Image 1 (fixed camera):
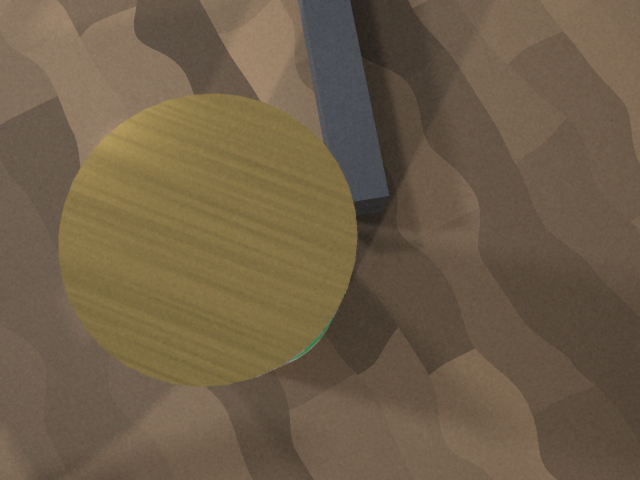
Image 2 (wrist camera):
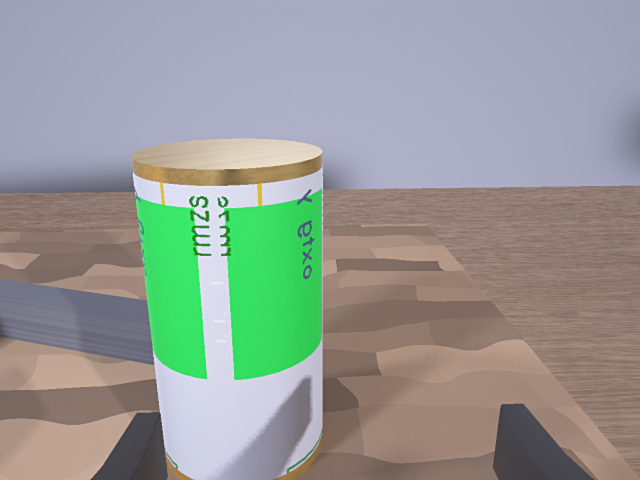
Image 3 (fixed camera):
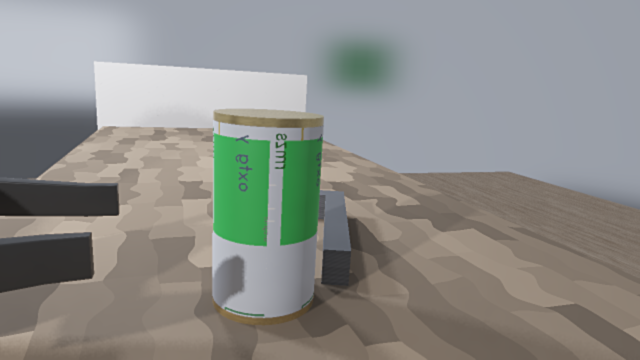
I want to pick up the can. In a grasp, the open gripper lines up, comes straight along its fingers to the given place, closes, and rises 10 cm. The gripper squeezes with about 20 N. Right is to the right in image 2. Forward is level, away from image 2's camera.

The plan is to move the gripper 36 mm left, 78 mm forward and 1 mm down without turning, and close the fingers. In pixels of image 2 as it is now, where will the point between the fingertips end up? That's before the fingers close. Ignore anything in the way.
(230, 301)

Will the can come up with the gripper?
Yes
